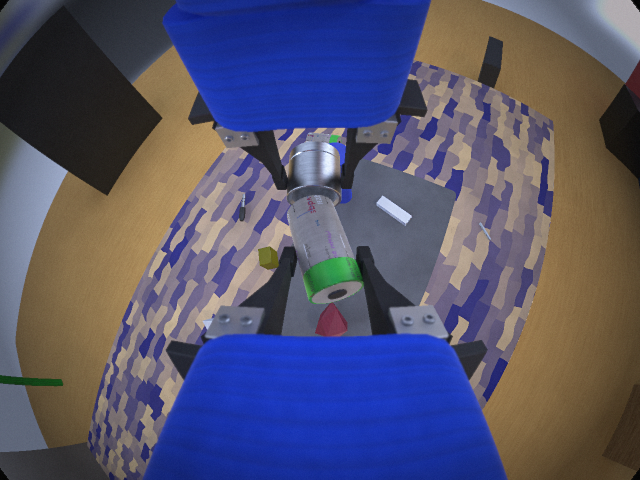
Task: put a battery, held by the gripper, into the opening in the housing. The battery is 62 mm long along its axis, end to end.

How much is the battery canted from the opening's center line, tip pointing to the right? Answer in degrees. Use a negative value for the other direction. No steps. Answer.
-15
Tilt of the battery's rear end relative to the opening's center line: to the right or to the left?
Right
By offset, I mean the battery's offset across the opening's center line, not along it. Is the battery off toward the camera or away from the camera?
toward the camera
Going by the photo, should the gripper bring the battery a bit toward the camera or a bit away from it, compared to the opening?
A bit away from the camera, 10.6 mm.
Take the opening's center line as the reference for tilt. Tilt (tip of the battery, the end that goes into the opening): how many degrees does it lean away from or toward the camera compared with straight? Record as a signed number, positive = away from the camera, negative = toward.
14°
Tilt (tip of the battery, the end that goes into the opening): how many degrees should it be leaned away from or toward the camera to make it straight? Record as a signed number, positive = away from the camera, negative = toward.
-14°
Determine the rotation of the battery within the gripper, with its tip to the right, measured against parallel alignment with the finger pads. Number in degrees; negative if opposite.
-16
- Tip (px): [310, 211]
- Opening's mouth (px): [313, 199]
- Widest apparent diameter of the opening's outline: 45 px
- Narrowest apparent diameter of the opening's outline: 21 px
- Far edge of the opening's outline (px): [313, 209]
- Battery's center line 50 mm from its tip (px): [331, 276]
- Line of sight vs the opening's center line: 62°
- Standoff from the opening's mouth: 0.0147 m
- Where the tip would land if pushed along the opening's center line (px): [310, 192]
